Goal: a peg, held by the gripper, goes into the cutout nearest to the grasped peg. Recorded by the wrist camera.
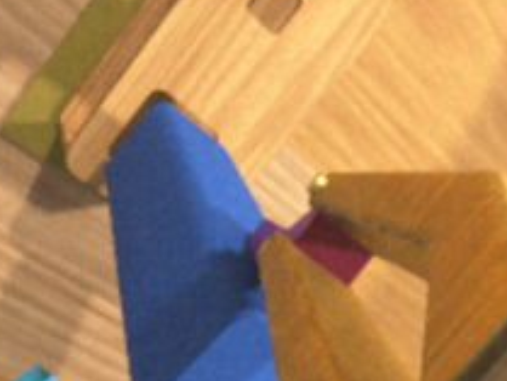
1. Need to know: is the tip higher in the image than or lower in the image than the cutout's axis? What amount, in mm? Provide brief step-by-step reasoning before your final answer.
Tip at (167, 162), cutout at (164, 146)
Gap along the axis ≈ 33.7 mm
Pushed straight in, it lands at (152, 139)
Its miss has a component of 8.4 px toward the top of the picture
Scale that way ≈ 2.17 px/mm
Offset = 8.4 / 2.17 = 3.9 mm
Answer: higher, 3.9 mm
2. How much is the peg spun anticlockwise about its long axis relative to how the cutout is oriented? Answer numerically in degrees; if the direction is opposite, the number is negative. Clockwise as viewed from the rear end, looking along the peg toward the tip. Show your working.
Across its tip, its midline runs from (139, 196) to (196, 127)
Matched to the cutout, that would run from (139, 195) to (196, 127)
So it's rolled about 0°
Answer: 0
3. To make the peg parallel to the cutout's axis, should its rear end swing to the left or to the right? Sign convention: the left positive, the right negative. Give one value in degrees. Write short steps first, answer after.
Tip at (167, 162)
50 mm back along its center line: (186, 219)
If it were straight, that would be at (195, 209)
The difference has a component of 9.6 px to the left
At about 2.92 px/mm, that's 9.6 / 2.92 = 3.3 mm
Its rear end leans asin(3.3 / 50) = 4° that way, so its tip points to the right
Answer: -4
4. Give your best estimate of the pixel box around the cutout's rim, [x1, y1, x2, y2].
[101, 83, 223, 203]
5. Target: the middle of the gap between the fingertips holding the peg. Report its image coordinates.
(216, 320)
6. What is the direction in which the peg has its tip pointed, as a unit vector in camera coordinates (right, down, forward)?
[-0.22, -0.54, 0.81]
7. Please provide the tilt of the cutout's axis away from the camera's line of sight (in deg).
20°
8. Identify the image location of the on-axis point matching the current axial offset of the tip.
(179, 170)
